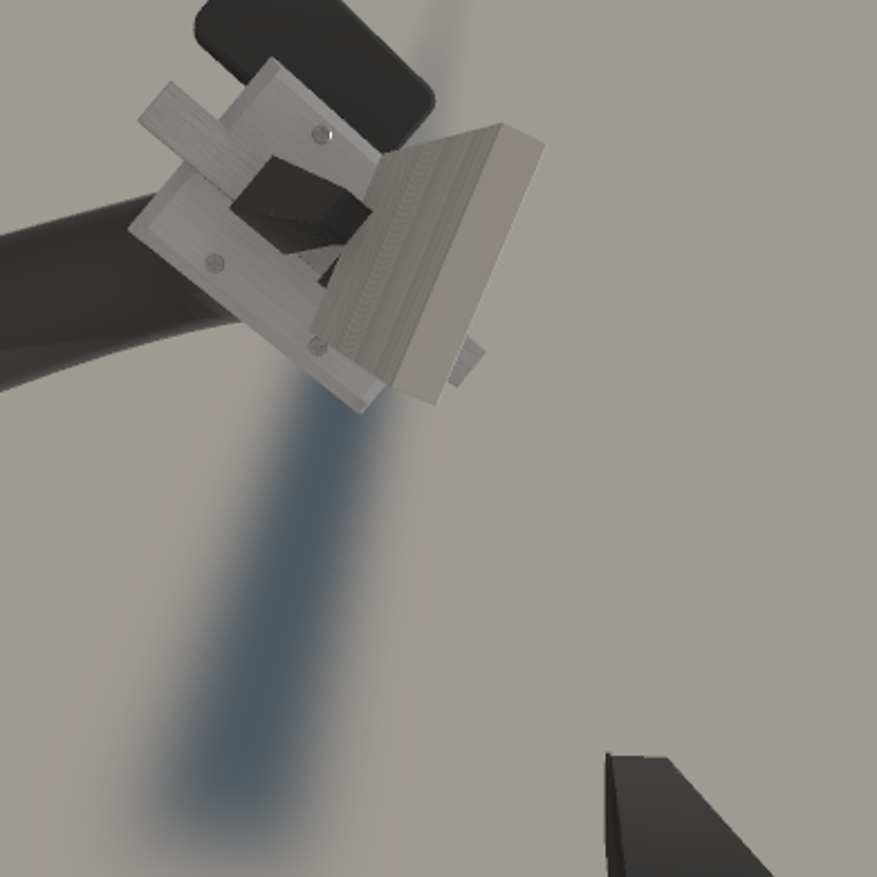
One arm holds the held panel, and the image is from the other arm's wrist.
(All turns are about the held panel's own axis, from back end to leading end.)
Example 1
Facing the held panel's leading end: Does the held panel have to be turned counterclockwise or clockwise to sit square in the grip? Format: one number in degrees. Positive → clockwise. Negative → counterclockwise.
+16.7

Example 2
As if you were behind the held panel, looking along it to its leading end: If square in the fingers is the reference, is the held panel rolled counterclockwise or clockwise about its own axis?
clockwise

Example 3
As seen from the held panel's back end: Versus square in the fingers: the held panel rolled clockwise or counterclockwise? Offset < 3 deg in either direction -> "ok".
clockwise

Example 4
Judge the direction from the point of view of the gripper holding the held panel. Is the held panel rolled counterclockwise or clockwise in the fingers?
clockwise
